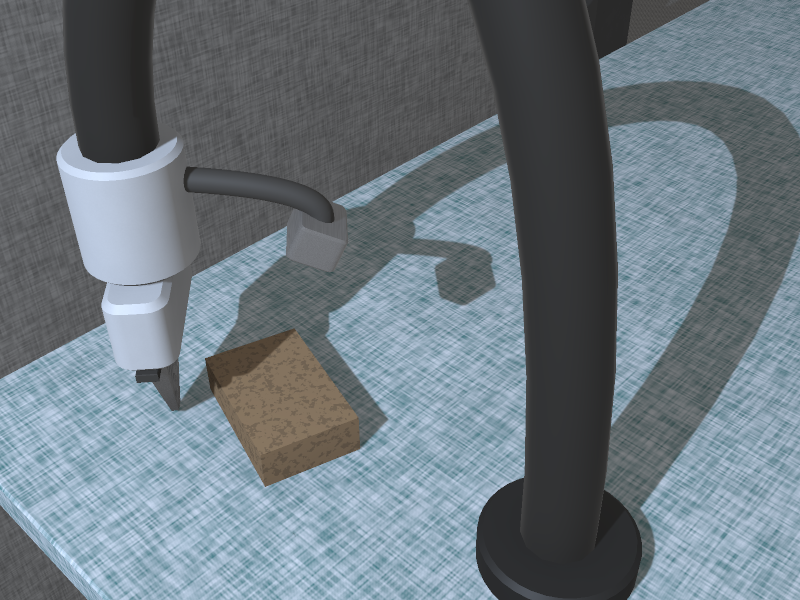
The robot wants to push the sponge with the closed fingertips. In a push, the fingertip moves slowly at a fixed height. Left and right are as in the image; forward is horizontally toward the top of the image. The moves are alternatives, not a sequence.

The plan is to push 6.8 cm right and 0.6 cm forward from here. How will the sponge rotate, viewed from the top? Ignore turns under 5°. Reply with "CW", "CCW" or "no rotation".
CW

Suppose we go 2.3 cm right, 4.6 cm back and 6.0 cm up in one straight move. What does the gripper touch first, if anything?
Nothing

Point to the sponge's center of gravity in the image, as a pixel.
(280, 402)

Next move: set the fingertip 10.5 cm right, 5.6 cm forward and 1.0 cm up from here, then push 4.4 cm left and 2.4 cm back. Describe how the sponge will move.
It slides, and turns counterclockwise by about 20° (seen from above).

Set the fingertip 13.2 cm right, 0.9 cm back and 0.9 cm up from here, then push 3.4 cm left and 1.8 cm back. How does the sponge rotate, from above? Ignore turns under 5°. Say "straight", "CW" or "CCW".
CW

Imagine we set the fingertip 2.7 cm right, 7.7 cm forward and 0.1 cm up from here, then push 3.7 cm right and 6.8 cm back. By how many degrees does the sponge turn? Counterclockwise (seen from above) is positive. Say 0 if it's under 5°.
0

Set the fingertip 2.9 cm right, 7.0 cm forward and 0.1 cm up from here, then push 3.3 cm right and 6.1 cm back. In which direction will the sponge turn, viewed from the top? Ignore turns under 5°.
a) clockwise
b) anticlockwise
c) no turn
c

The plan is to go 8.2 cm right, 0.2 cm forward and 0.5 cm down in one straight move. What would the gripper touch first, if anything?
The sponge

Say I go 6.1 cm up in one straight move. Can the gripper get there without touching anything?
Yes.

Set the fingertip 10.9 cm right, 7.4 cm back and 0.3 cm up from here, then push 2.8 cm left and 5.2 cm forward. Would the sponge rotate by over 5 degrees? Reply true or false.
false
